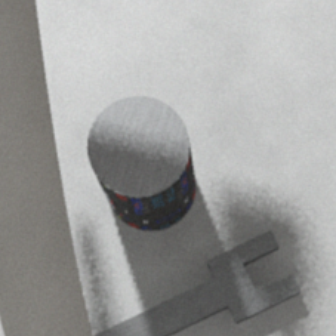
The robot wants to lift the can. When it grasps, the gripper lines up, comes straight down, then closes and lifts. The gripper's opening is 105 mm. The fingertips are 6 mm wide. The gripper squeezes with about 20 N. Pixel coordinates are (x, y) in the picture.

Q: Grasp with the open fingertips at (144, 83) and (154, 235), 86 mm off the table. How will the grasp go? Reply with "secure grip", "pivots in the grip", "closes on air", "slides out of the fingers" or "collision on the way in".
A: secure grip
